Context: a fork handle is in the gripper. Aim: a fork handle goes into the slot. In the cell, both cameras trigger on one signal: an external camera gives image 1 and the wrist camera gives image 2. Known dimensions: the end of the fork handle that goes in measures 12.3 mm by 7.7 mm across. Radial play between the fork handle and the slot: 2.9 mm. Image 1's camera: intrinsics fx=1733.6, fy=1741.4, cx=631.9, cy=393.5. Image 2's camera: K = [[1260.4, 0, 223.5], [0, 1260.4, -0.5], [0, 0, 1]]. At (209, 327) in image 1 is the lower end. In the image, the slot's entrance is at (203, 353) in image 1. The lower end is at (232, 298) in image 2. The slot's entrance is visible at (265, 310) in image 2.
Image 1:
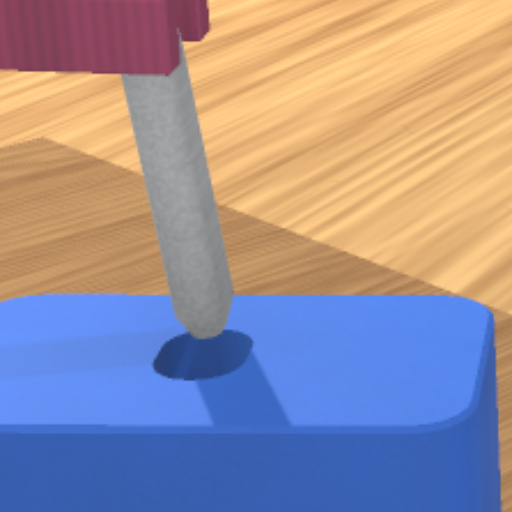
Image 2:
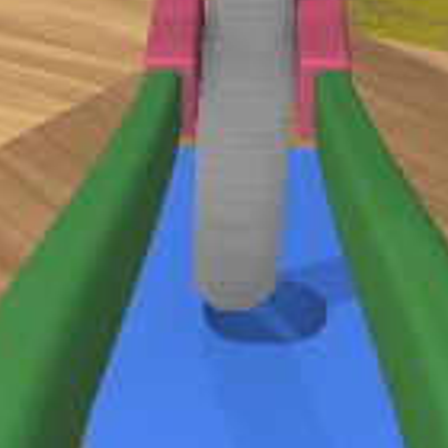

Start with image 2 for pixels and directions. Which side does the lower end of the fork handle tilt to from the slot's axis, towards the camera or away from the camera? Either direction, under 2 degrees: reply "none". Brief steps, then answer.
If it were straight, the fork handle would be seen about 48° from end-on
It's seen about 44° from end-on
Its upper end leans 48 - 44 = 4° towards the camera, so its lower end points away from the camera
Answer: Away
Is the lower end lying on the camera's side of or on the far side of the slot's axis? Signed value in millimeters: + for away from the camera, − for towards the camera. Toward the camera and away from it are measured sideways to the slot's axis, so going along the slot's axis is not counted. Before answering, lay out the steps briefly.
Image 2: lower end at (232, 298), slot at (265, 310)
Image 1: lower end at (209, 327), slot at (203, 353)
Let g be the gap along the axis, d the offset away from image 2's camera, and s the offset to the right in image 2
s ≈ -4.8 mm
In image 2 it looks 1.6 mm out along the axis: 0.74 g + 0.67 d + 0.01 s = 1.6
In image 1 it looks 1.3 mm across the axis (right is positive): 0.96 d - 0.27 s = 1.3
Solving: g = 2.2 mm, d = 0.0 mm
Answer: 0.0
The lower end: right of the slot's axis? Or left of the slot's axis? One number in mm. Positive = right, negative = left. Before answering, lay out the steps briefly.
Lower end at (232, 298), slot at (265, 310)
Gap along the axis ≈ 2.1 mm
Pushed straight in, it lands at (232, 309)
Its miss has a component of 32.5 px left
Scale that way ≈ 6.82 px/mm
Offset = 32.5 / 6.82 = 4.8 mm
Answer: -4.8
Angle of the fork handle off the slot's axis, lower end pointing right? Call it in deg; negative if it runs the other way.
-3
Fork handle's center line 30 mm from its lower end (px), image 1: (169, 137)
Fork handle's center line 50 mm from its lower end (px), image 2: (250, 13)
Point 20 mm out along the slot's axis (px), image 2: (267, 201)
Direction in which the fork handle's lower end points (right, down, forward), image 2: [-0.04, 0.84, 0.54]
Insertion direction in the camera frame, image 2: [0.00, 0.88, 0.48]
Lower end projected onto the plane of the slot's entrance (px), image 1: (211, 340)
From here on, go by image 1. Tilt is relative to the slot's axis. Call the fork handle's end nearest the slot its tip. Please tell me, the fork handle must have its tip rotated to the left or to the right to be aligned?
To the left.
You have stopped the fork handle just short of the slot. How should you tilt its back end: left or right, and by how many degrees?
Right, 5°
